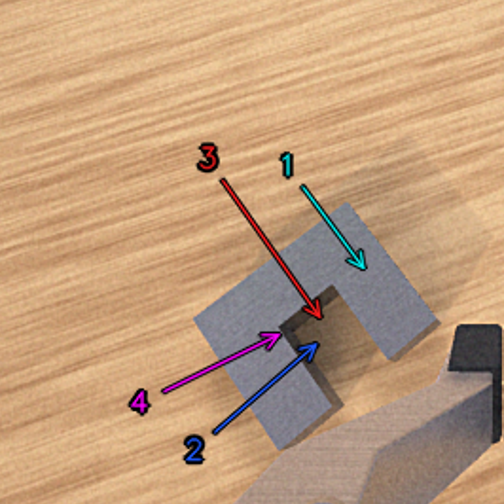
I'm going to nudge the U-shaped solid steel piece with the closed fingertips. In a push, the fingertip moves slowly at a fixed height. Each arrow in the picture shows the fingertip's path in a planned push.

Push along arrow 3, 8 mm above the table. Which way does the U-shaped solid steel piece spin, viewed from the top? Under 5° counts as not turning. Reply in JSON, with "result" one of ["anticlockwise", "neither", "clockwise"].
{"result": "neither"}

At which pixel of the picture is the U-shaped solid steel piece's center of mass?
(317, 315)

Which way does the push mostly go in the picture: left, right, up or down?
down

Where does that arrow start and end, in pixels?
From (222, 180) to (319, 316)
